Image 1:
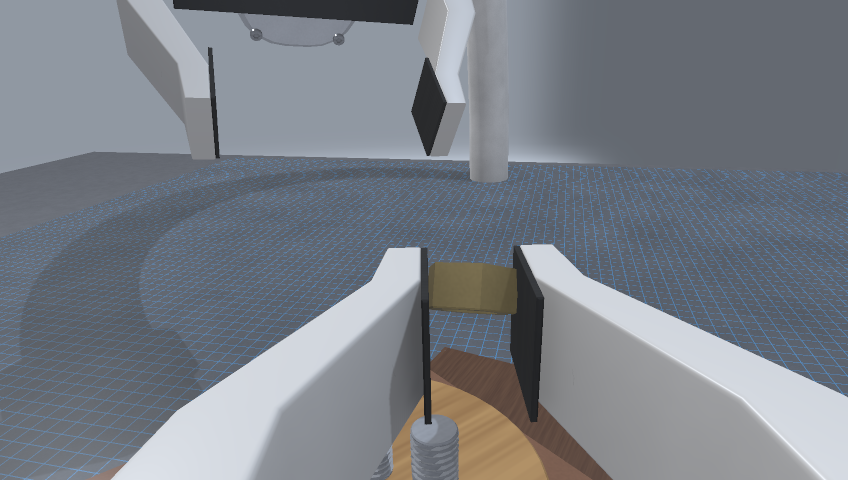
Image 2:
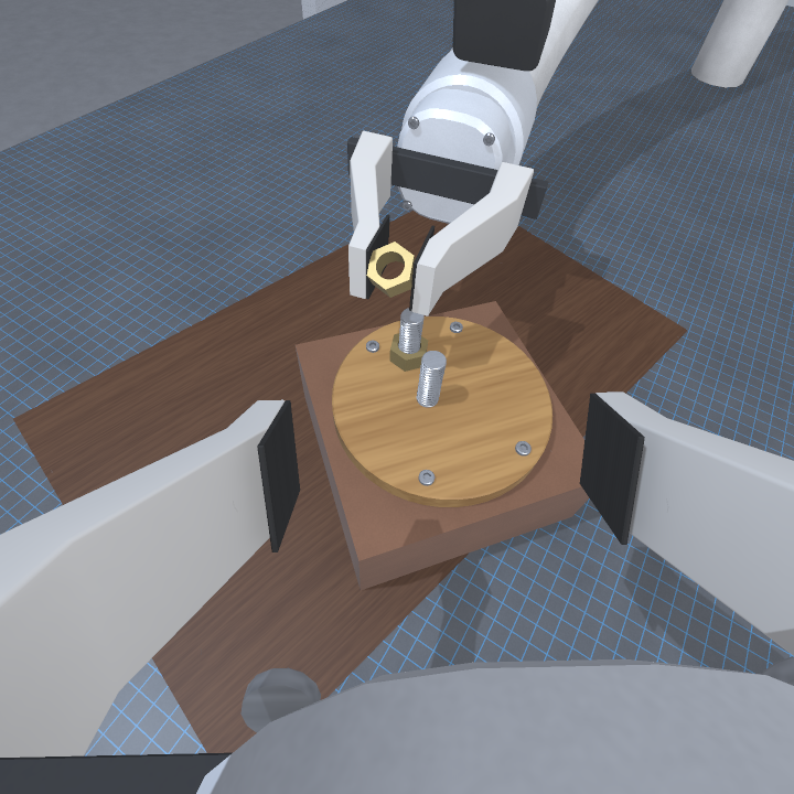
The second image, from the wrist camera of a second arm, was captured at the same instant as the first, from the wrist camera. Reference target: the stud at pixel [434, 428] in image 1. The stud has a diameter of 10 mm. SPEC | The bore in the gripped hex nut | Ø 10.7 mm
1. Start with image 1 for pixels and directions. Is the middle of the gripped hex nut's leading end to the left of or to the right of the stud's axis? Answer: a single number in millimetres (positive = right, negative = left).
7.2
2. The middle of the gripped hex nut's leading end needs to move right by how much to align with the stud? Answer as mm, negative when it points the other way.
-7.2
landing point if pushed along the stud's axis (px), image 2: x=392, y=318
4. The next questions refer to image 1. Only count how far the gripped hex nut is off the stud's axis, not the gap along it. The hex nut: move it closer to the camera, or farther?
Closer
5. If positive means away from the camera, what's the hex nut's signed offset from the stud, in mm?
+5.1 mm
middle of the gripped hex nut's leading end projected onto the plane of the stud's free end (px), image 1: x=469, y=412
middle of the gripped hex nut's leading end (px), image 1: x=469, y=311
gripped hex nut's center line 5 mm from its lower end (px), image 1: x=471, y=286
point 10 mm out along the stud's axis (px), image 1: x=433, y=385
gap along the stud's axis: 23.4 mm
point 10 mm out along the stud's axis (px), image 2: x=414, y=297
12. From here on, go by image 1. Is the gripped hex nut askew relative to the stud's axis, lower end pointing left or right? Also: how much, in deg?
left, 4°
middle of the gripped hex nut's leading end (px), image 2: x=394, y=274
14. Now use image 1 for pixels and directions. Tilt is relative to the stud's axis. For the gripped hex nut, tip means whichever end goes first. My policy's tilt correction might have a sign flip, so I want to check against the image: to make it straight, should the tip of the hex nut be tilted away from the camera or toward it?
The tip should be tilted away from the camera.
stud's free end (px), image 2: x=412, y=315
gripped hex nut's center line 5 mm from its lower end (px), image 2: x=392, y=269
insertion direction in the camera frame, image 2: [-0.06, 0.58, 0.82]
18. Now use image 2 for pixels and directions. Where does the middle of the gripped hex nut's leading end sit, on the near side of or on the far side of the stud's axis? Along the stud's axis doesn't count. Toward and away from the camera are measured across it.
near side
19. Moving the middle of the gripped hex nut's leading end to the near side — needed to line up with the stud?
no
